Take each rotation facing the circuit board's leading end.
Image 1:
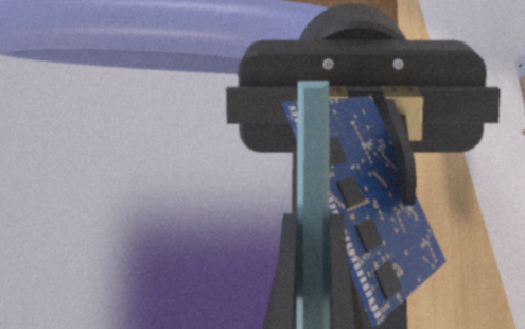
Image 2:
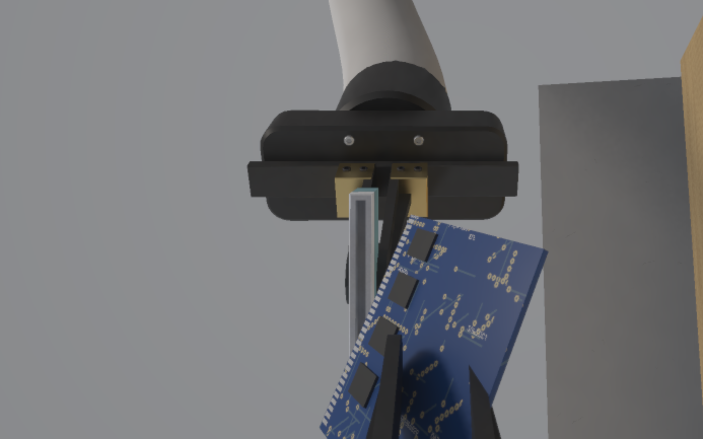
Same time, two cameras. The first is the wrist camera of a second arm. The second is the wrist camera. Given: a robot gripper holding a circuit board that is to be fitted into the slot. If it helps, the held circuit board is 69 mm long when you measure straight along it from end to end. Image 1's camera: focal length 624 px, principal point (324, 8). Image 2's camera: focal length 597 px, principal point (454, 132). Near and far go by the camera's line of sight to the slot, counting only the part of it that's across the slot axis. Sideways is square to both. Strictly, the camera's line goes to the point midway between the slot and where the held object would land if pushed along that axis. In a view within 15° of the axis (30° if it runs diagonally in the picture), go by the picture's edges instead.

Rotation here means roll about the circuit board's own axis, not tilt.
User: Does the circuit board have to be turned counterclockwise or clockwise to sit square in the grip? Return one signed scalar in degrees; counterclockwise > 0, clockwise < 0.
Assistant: -26
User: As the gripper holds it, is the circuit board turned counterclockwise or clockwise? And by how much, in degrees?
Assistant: 26° counterclockwise
